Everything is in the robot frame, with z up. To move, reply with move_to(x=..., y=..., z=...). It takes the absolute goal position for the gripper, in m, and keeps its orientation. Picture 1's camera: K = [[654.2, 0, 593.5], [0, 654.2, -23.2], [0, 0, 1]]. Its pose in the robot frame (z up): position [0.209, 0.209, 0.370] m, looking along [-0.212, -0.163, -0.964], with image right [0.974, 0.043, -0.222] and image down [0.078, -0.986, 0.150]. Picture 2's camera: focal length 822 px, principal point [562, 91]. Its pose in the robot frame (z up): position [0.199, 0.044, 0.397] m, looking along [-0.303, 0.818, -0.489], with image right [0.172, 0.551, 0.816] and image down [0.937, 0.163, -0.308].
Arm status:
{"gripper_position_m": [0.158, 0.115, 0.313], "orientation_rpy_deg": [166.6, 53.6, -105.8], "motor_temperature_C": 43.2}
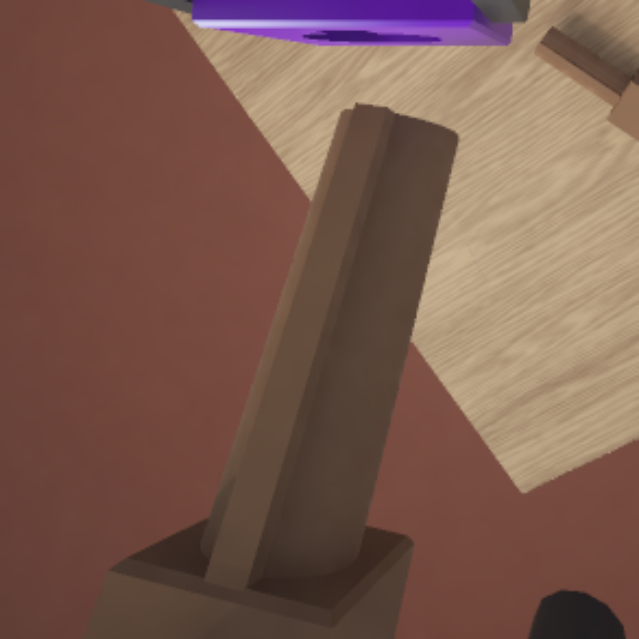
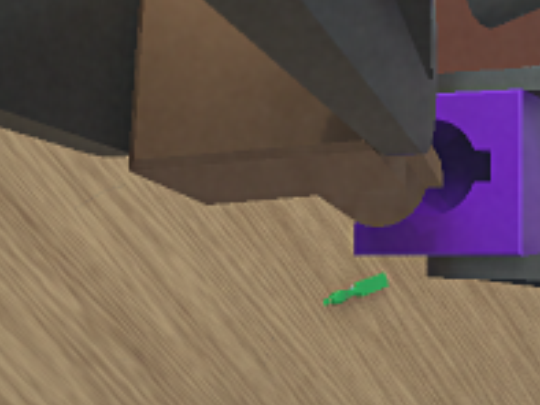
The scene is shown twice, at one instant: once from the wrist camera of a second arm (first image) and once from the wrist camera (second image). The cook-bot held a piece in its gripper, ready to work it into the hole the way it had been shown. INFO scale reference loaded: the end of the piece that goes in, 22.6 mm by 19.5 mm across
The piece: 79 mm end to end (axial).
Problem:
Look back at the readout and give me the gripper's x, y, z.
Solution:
[0.158, 0.115, 0.313]

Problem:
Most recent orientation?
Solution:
[166.6, 53.6, -105.8]

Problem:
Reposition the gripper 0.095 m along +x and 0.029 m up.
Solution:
move_to(x=0.253, y=0.115, z=0.342)
